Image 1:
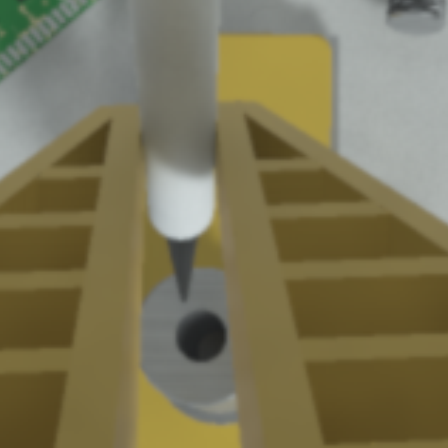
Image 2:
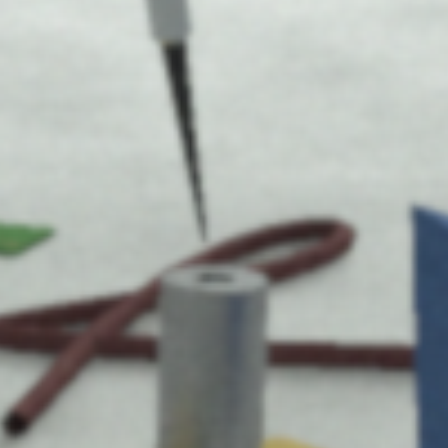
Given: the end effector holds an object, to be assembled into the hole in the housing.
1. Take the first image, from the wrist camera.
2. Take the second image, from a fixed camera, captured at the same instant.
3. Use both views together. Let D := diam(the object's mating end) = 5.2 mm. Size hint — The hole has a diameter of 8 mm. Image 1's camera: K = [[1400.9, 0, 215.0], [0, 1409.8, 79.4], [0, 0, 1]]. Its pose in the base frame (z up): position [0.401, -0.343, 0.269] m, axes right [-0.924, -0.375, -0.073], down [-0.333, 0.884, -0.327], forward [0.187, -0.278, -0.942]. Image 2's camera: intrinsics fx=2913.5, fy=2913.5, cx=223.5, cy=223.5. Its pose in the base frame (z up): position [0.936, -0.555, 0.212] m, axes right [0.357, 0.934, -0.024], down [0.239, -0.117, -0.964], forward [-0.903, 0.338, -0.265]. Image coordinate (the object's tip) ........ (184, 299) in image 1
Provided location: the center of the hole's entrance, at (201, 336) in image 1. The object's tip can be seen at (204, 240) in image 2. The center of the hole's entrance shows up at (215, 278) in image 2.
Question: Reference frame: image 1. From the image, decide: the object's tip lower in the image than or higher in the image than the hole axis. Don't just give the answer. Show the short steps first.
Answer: Tip at (184, 299), hole at (201, 336)
Gap along the axis ≈ 8.5 mm
Pushed straight in, it lands at (189, 304)
Its miss has a component of 31.3 px toward the top of the picture
Scale that way ≈ 6.59 px/mm
Offset = 31.3 / 6.59 = 4.7 mm
Answer: higher

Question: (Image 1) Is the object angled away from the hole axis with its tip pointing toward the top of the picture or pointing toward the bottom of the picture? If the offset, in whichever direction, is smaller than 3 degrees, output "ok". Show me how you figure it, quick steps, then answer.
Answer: Tip at (184, 299)
50 mm back along its center line: (180, 180)
If it were straight, that would be at (141, 253)
The difference has a component of 74.0 px toward the top of the picture
At about 8.65 px/mm, that's 74.0 / 8.65 = 8.6 mm
Its rear end leans asin(8.6 / 50) = 10° that way, so its tip points toward the bottom of the picture
Answer: down

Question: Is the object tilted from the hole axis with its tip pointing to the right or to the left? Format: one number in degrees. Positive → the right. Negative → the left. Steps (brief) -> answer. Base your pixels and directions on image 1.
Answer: Tip at (184, 299)
50 mm back along its center line: (180, 180)
If it were straight, that would be at (141, 253)
The difference has a component of 36.8 px to the right
At about 8.62 px/mm, that's 36.8 / 8.62 = 4.3 mm
Its rear end leans asin(4.3 / 50) = 5° that way, so its tip points to the left
Answer: -5
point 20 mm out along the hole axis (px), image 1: (189, 324)
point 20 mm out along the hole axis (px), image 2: (218, 176)
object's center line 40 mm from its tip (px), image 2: (172, 36)
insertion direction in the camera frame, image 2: [-0.03, 0.98, 0.21]
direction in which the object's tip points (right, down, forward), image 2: [0.15, 0.95, 0.26]
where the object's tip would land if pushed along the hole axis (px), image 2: (203, 283)

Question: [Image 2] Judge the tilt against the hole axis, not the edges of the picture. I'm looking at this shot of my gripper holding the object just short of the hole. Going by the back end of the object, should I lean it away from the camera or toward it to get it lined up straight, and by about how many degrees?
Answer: Away from the camera, 3°

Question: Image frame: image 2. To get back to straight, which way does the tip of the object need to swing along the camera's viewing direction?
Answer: Toward the camera
